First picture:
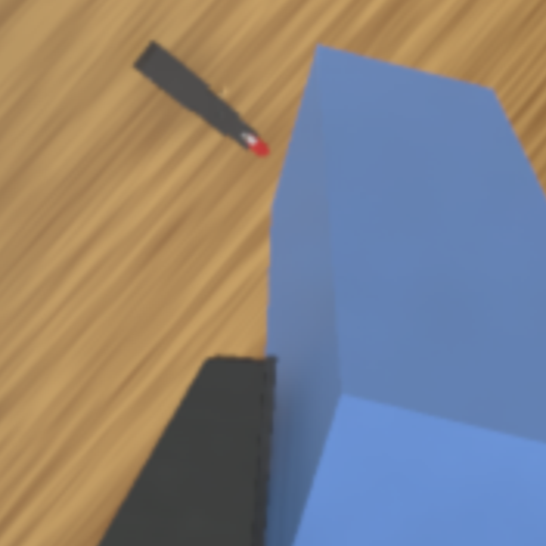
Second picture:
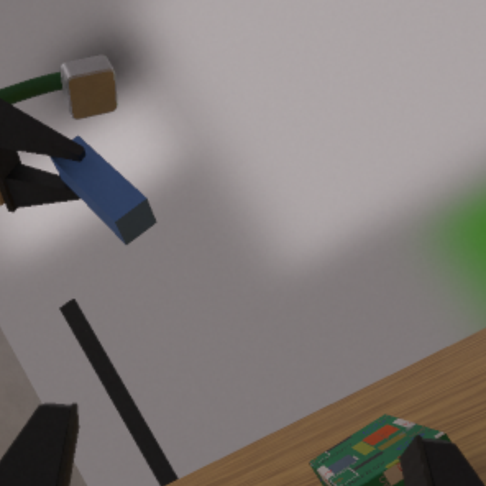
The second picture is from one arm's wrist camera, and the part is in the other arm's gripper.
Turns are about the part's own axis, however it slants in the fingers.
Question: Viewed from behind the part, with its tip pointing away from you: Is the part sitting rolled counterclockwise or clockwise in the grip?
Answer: clockwise

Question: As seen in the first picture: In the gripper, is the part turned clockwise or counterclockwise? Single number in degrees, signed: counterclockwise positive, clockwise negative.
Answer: -10
